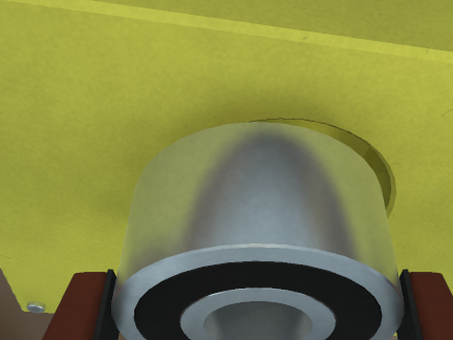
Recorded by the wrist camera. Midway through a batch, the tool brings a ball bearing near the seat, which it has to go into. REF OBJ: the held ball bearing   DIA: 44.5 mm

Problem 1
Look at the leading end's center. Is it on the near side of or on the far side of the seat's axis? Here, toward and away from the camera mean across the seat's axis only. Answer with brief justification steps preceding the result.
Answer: Leading end at (257, 216), seat at (278, 207)
Gap along the axis ≈ 8.0 mm
Pushed straight in, it lands at (257, 183)
Its miss has a component of 24.3 px to the near side
Scale that way ≈ 3.29 px/mm
Offset = 24.3 / 3.29 = 7.4 mm
So: near side
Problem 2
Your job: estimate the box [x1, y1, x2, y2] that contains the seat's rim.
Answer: [168, 122, 391, 266]
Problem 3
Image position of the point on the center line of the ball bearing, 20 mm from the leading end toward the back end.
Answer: (257, 316)
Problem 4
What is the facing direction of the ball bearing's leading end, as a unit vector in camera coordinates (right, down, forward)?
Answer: [0.00, -0.80, 0.60]
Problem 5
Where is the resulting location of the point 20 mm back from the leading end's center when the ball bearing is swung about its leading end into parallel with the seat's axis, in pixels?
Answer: (257, 316)
